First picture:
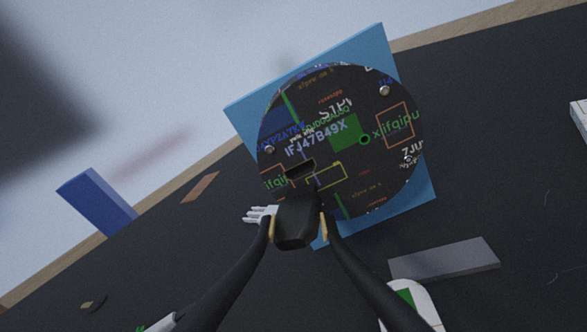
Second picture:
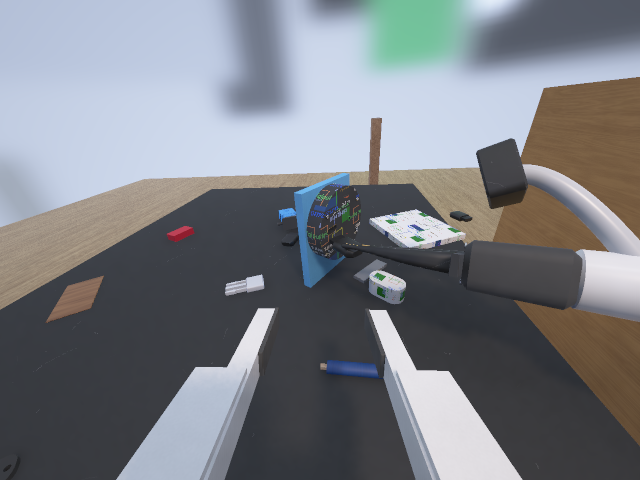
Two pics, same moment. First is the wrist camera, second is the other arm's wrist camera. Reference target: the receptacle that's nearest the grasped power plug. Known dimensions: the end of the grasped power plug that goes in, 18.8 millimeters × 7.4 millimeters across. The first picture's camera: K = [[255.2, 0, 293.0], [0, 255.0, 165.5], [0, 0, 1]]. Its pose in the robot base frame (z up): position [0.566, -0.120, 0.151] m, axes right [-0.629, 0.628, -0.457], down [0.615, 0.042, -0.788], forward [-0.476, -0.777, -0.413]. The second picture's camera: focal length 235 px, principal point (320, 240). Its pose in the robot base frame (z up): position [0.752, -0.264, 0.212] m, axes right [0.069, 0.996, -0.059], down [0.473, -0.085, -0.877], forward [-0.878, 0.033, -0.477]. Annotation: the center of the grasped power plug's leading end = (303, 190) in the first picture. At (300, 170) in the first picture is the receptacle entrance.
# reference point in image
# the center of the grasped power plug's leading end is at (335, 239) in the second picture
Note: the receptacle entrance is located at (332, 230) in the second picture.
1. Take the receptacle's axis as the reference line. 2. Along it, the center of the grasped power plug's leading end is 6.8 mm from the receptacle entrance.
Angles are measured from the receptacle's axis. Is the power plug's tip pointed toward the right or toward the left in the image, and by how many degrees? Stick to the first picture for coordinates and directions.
Toward the right, 16°
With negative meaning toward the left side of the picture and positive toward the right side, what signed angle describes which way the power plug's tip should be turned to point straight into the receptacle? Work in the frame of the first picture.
-16°
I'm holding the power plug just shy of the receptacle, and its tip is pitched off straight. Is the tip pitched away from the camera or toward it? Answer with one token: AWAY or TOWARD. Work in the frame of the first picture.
TOWARD
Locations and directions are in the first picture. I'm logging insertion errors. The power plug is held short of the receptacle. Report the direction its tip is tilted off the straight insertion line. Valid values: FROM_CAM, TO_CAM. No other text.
TO_CAM
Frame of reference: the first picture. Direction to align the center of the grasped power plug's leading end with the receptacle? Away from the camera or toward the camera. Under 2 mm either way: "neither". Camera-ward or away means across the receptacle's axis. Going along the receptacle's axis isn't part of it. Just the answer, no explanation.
Toward
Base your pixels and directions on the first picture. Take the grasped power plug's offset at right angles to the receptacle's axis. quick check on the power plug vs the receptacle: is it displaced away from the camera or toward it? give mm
away from the camera, 10.2 mm
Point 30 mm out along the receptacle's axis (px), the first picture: (306, 197)
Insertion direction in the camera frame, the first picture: [-0.06, -0.43, 0.90]
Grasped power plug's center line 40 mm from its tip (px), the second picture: (357, 253)
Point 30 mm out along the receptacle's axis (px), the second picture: (353, 235)
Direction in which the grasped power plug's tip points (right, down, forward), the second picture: [-0.58, -0.39, 0.71]
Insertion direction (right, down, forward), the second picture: [-0.80, -0.24, 0.55]
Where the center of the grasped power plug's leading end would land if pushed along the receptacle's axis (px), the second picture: (330, 238)
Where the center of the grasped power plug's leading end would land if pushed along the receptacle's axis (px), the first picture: (302, 184)
